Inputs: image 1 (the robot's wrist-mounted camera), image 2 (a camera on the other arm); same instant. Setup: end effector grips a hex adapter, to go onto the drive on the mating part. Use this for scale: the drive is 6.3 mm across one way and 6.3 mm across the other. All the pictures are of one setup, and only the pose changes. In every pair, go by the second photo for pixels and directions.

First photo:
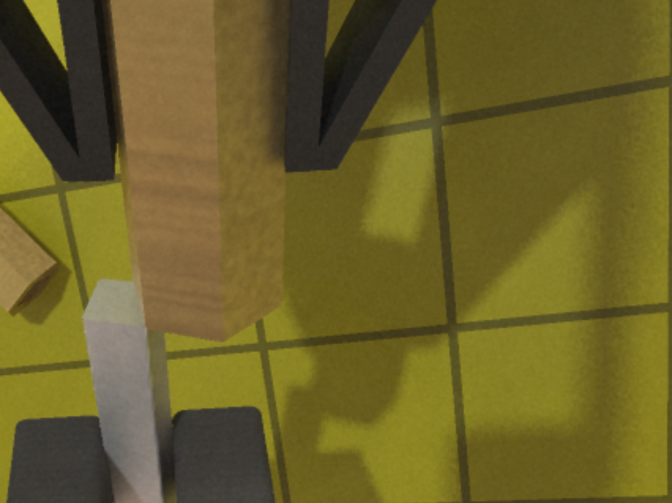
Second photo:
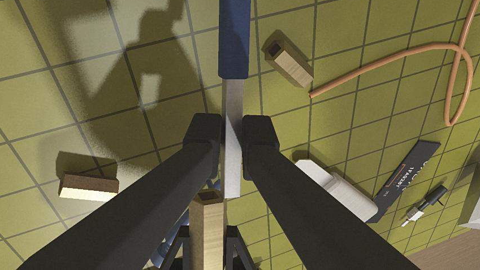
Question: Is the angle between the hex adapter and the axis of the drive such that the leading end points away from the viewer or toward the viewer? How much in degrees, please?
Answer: 1.1 deg toward

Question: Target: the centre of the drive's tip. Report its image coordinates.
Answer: (230, 194)

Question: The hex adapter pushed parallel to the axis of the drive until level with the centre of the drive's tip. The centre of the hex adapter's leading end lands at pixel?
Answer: (208, 194)

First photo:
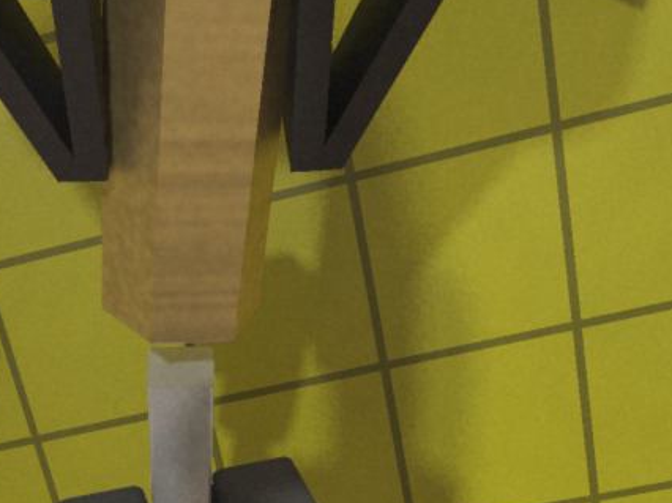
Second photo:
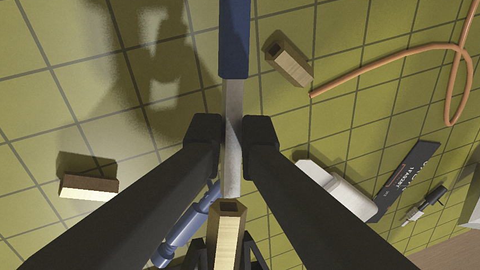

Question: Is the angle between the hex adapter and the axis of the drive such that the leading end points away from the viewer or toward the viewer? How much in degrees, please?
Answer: 4.8 deg toward

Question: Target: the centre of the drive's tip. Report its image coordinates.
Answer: (230, 194)

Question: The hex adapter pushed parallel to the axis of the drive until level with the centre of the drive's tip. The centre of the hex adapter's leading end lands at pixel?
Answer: (228, 192)
